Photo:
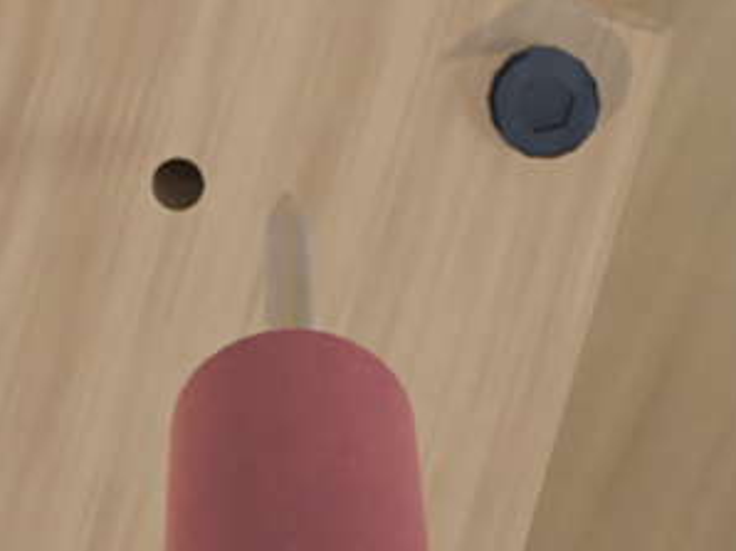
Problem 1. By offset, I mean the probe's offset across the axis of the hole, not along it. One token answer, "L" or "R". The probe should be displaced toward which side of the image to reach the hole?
L
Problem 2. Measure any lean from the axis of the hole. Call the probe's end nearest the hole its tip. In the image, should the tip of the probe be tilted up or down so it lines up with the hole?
down
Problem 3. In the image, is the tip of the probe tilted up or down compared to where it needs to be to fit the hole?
up
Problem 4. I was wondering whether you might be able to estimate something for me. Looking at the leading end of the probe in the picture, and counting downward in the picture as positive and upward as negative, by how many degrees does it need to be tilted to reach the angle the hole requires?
+22°
